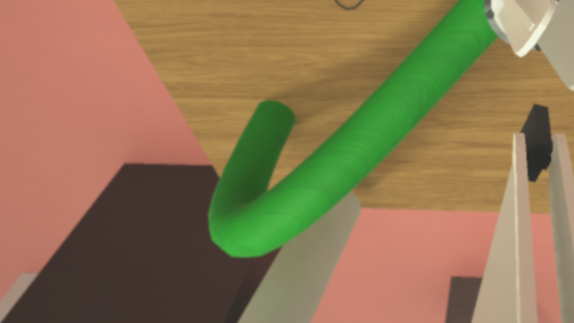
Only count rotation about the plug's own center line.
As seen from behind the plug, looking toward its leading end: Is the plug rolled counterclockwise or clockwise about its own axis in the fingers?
clockwise
